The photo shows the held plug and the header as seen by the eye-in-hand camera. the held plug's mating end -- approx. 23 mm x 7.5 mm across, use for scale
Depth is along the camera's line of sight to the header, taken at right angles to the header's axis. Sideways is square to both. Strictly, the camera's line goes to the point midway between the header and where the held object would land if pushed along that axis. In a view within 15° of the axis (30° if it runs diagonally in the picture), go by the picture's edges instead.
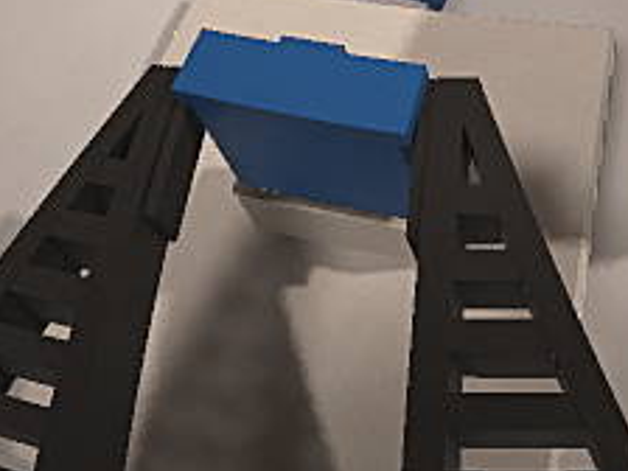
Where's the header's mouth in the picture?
(338, 177)
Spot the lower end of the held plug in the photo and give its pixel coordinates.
(338, 176)
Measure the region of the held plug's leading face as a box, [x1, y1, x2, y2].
[237, 131, 444, 223]
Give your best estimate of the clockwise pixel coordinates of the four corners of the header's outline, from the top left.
(262, 133), (439, 166), (425, 222), (241, 185)
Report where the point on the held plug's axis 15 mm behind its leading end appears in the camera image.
(305, 103)
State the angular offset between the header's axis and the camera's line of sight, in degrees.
32°
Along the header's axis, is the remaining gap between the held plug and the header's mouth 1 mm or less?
no
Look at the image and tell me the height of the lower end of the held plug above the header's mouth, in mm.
5 mm
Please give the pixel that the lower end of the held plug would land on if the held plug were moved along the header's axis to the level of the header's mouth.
(348, 196)
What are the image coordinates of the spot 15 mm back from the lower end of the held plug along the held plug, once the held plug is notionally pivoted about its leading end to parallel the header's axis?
(305, 104)
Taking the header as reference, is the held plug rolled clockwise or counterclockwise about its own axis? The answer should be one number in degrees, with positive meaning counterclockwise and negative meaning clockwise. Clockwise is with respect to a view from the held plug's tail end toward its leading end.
0
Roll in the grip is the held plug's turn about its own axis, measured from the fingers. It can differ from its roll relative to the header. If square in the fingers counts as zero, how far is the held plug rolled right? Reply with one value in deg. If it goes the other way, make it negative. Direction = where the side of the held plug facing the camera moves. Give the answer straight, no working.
-9
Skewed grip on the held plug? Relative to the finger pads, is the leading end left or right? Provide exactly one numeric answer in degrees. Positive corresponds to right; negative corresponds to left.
0
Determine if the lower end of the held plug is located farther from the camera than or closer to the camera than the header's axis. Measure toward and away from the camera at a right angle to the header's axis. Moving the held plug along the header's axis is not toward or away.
closer
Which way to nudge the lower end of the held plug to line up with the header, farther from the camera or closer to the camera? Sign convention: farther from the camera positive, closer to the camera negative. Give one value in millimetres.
3
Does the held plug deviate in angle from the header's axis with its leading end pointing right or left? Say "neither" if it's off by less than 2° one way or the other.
neither
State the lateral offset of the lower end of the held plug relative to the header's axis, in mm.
3 mm
